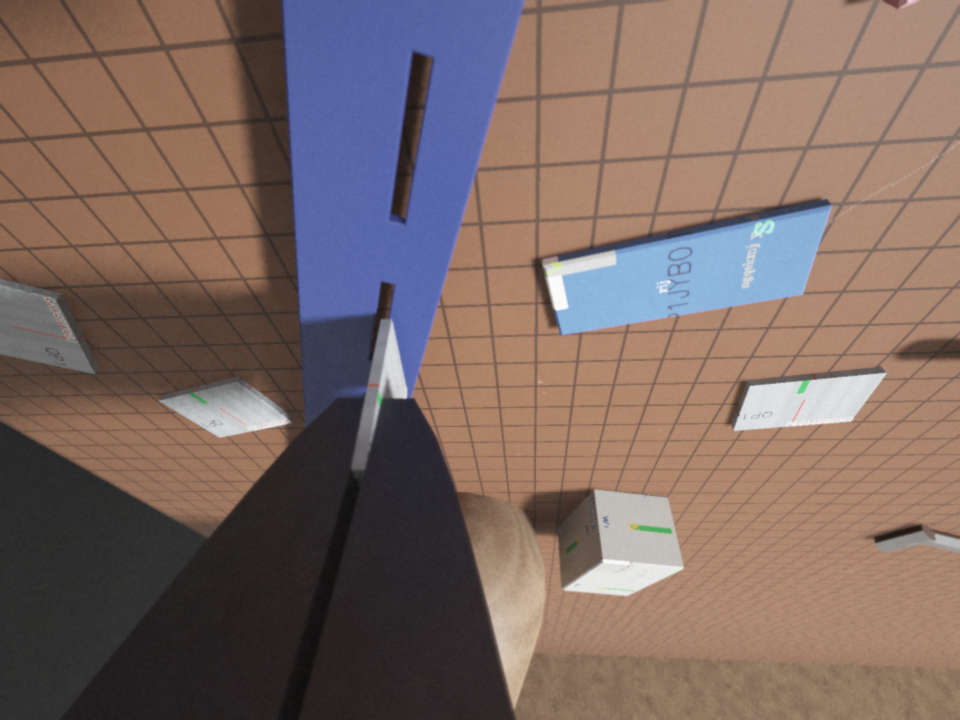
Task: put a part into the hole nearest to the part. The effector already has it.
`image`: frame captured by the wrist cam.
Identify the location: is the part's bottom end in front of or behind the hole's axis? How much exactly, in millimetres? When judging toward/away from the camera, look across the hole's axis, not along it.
6.8 mm behind
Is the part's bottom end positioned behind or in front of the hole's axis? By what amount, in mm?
6.8 mm behind
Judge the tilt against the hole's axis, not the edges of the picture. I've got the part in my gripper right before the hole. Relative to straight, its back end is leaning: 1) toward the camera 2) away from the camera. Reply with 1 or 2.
1
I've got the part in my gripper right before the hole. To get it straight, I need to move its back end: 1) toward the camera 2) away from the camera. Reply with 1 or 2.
2
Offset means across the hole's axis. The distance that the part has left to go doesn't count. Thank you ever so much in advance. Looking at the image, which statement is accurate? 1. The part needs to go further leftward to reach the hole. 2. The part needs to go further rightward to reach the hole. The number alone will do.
1
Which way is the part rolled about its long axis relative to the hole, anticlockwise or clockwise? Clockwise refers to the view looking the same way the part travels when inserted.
Anticlockwise
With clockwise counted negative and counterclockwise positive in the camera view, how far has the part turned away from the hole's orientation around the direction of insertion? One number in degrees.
+16°
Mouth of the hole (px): [380, 326]
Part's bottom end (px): [395, 358]
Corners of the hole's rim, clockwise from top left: [379, 281], [393, 285], [380, 363], [369, 360]
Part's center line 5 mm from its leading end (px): [392, 376]
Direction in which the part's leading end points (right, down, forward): [0.00, -0.77, 0.64]
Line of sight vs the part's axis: 51 degrees
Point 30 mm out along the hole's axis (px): [347, 460]
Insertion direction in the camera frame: [0.04, -0.78, 0.63]
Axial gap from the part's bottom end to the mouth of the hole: 1.9 mm
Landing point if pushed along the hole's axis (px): [396, 351]
